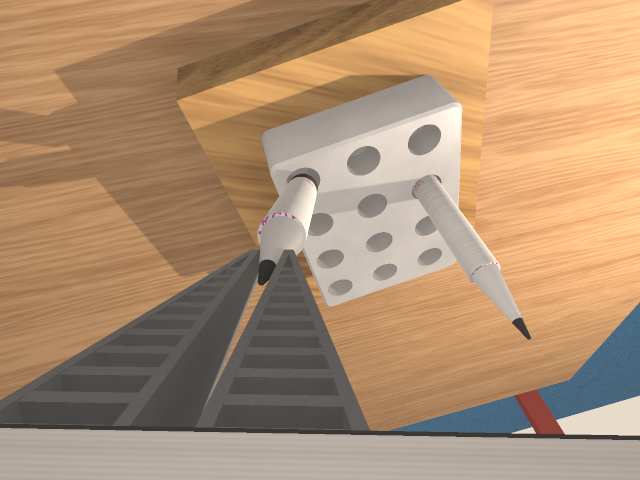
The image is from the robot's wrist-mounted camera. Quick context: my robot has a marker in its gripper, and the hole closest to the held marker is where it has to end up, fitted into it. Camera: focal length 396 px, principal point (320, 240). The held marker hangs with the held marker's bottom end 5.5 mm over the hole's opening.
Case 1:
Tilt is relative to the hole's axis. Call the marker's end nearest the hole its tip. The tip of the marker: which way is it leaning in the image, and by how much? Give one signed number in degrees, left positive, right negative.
-7°
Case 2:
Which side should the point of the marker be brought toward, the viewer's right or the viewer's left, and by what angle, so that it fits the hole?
The viewer's left, 7°
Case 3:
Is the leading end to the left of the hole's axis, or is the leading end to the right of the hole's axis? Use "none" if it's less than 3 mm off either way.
none
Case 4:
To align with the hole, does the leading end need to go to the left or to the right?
right
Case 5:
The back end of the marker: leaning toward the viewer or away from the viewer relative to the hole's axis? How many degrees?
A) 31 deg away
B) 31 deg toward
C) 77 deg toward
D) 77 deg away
B
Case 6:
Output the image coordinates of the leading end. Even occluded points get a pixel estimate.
(303, 188)
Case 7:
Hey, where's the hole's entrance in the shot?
(303, 182)
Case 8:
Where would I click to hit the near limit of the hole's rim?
(298, 168)
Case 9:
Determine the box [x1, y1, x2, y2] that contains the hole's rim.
[286, 167, 320, 196]
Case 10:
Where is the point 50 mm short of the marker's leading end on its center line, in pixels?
(294, 206)
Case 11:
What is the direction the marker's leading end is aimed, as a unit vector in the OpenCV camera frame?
[0.04, -0.30, 0.95]
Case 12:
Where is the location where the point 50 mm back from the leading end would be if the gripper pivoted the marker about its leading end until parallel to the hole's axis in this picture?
(323, 248)
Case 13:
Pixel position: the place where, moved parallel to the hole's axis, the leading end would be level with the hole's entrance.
(301, 182)
